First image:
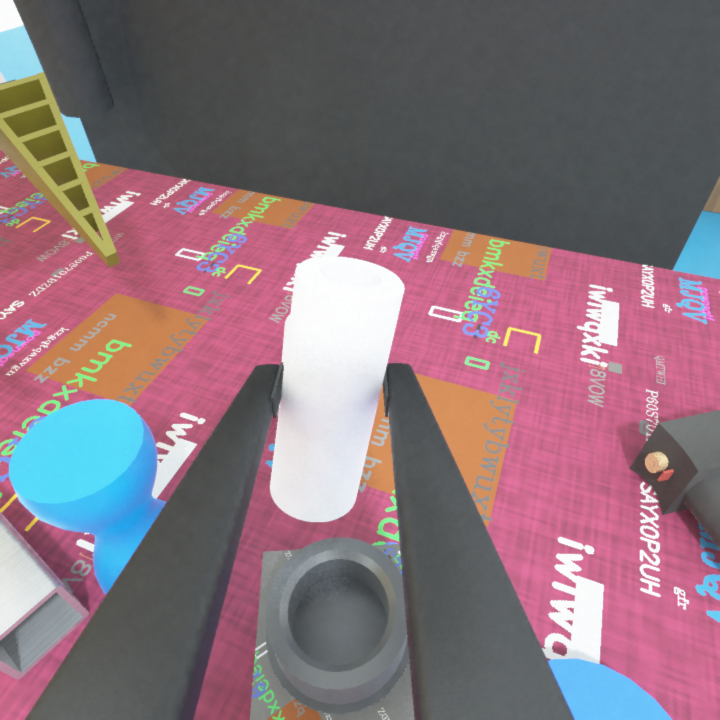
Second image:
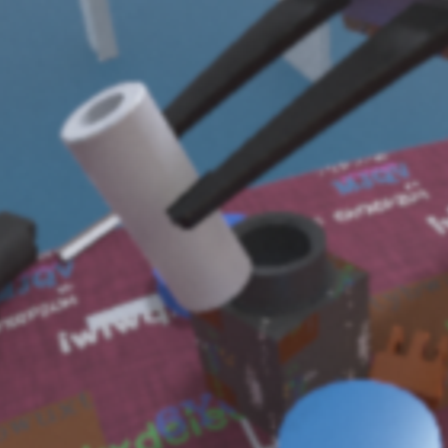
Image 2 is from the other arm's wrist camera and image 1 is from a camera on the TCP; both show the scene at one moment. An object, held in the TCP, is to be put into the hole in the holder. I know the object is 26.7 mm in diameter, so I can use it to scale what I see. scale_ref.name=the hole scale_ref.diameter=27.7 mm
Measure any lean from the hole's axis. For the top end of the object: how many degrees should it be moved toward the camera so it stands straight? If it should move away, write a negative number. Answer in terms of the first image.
+14°
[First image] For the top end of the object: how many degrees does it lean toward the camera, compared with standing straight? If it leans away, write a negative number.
-14°
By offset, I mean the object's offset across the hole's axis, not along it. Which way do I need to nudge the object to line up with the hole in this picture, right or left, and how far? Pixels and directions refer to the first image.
Right, 3 mm
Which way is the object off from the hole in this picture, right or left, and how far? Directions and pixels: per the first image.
Left, 3 mm
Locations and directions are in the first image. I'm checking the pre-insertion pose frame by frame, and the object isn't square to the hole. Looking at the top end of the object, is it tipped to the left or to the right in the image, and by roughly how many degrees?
To the right, about 13°
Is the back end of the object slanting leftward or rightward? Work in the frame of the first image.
It slants rightward.
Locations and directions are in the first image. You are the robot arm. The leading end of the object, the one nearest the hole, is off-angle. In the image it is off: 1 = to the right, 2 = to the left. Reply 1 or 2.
2
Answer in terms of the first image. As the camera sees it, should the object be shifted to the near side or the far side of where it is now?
the near side
